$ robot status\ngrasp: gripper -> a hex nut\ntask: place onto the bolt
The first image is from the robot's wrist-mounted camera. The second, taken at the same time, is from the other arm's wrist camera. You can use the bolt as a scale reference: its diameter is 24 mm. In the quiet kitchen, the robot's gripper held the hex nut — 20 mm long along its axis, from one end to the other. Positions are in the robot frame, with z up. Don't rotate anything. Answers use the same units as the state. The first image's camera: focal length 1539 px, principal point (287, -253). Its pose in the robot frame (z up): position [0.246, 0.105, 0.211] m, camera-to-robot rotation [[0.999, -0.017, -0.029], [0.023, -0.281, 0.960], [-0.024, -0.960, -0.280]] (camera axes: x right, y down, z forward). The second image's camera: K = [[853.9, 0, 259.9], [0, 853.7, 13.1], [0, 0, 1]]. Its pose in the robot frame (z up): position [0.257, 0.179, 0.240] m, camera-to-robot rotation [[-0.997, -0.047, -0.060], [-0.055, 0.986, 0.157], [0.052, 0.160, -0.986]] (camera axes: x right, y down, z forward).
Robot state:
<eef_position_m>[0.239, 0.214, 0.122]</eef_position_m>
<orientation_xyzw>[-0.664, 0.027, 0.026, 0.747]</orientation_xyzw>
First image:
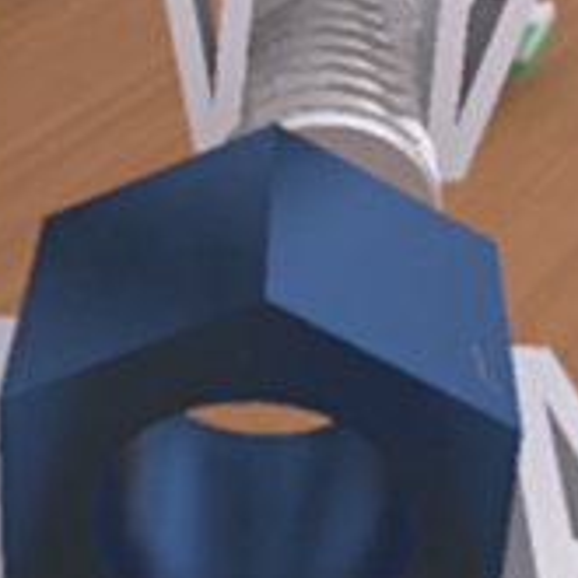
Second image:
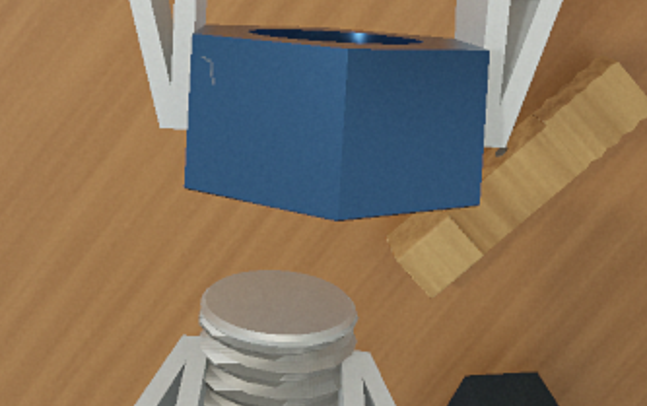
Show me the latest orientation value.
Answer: [-0.664, 0.027, 0.026, 0.747]

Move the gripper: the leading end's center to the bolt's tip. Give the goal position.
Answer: [0.245, 0.234, 0.120]
